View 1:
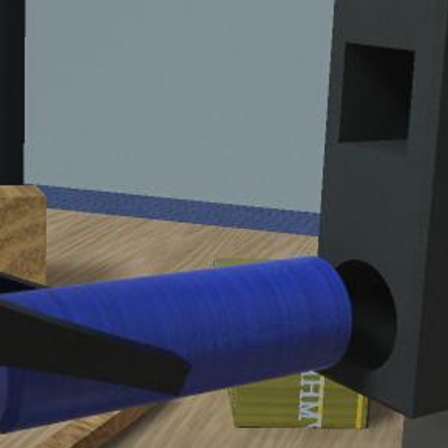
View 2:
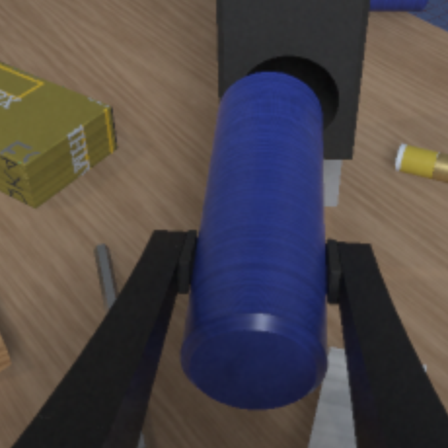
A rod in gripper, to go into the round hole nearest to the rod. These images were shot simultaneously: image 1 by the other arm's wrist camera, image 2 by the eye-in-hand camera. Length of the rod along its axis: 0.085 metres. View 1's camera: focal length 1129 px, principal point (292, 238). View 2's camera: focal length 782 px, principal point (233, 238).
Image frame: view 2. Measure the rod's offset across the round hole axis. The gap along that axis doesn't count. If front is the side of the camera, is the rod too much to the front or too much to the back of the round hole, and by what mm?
Too much to the front, 0.8 mm.
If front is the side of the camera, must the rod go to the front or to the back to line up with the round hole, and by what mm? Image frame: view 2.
To the back, 0.8 mm.
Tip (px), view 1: (321, 311)
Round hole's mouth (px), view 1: (358, 315)
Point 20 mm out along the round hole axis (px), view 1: (293, 327)
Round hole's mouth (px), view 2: (288, 101)
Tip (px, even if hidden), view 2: (269, 113)
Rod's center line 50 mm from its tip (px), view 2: (261, 242)
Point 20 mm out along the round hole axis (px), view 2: (286, 144)
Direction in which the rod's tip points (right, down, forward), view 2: [0.07, -0.67, 0.74]
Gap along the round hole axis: 7.9 mm
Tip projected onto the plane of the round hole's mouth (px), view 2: (271, 97)
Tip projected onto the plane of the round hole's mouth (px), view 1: (346, 307)
